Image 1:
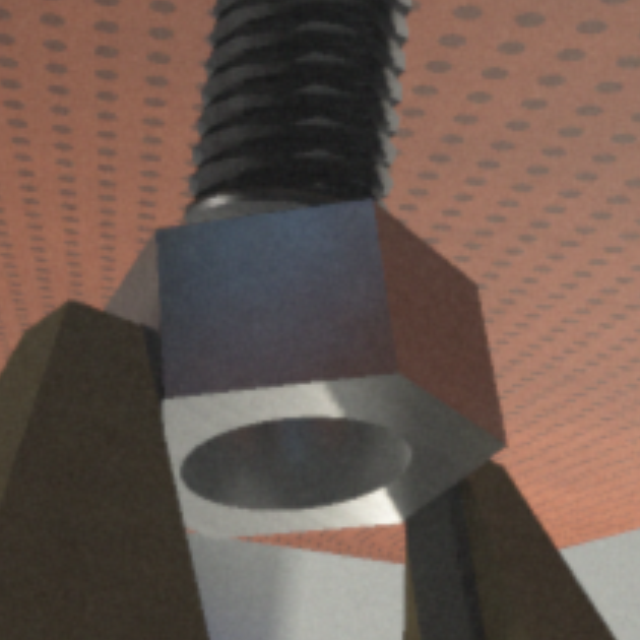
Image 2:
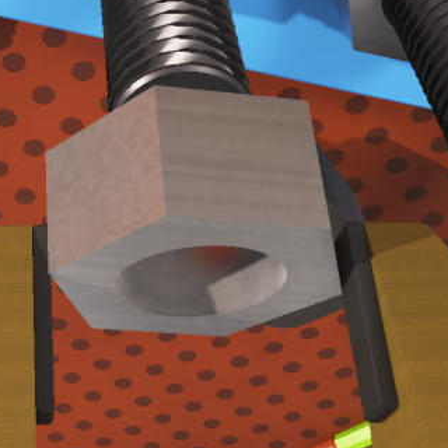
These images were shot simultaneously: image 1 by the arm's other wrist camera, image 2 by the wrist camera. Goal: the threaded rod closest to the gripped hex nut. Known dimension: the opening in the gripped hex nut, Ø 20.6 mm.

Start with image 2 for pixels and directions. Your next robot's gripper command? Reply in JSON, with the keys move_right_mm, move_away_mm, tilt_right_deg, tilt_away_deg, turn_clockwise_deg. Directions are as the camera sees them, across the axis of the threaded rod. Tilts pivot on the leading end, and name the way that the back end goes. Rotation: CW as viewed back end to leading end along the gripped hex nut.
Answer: {"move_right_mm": 0.2, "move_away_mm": -0.2, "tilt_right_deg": 2, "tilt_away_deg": -18, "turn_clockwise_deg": 0}
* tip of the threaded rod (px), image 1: [283, 234]
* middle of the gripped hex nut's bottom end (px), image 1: [277, 305]
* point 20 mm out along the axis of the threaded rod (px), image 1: [258, 435]
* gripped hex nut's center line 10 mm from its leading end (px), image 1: [286, 398]
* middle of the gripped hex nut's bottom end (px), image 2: [186, 163]
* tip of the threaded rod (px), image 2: [182, 127]
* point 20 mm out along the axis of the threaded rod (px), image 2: [198, 230]
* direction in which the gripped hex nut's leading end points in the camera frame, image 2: [0.00, -0.88, 0.48]
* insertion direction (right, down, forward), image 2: [0.03, -0.68, 0.73]
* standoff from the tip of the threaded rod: 7.2 mm
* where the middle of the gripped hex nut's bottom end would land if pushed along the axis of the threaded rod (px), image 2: [181, 128]
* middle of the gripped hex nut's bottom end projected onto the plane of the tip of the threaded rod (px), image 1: [285, 234]

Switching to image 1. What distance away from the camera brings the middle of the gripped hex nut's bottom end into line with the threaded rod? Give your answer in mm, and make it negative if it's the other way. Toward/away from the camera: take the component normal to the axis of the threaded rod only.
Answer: 0.1
